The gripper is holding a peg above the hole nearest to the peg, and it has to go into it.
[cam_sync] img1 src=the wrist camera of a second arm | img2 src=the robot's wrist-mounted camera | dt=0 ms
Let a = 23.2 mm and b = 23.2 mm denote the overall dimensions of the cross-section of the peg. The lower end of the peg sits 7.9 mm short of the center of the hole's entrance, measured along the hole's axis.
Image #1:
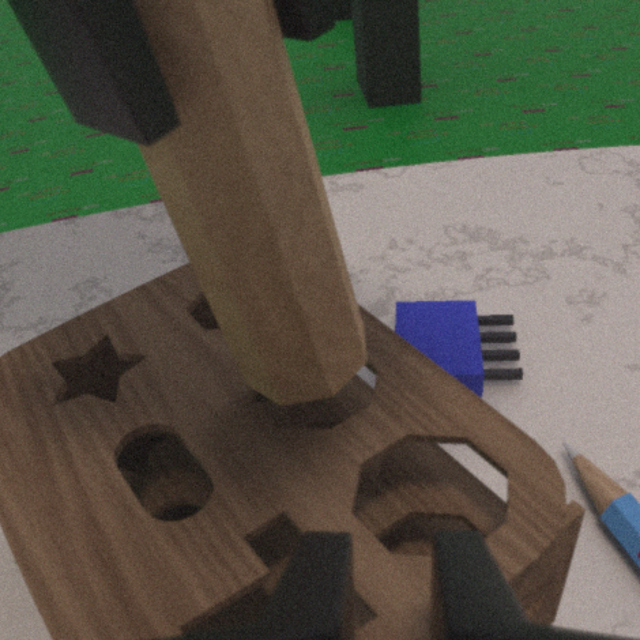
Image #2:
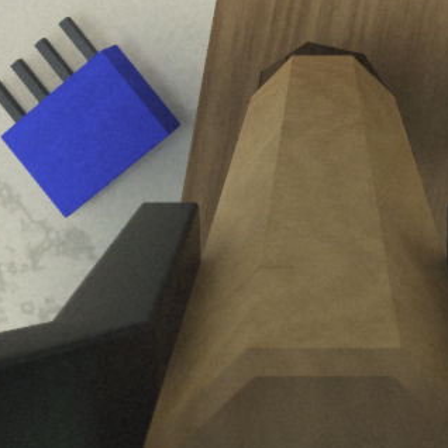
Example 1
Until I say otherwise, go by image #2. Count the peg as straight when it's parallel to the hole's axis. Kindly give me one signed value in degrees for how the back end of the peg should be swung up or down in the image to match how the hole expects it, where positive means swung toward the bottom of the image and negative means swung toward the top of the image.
-2.0°
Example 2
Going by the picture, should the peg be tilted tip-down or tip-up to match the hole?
tip-down
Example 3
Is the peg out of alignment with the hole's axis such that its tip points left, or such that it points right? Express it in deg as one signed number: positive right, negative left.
-8.9
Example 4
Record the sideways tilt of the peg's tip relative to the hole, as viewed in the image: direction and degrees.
Left, 8.9°
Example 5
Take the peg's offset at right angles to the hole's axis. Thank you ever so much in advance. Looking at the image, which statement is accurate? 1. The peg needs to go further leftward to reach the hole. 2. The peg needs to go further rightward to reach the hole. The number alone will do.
1
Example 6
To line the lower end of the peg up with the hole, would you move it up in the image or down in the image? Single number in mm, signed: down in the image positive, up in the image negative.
0.6
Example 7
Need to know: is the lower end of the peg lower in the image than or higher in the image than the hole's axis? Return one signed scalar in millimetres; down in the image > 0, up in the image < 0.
-0.6
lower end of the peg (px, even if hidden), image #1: [307, 359]
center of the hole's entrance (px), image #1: [314, 384]
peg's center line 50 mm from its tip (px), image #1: [225, 136]
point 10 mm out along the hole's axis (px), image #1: [308, 346]
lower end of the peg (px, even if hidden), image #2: [322, 123]
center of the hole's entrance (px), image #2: [322, 114]
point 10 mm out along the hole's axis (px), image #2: [313, 129]
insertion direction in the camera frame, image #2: [0.17, -0.12, 0.98]
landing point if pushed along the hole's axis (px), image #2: [329, 111]
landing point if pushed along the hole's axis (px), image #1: [312, 388]
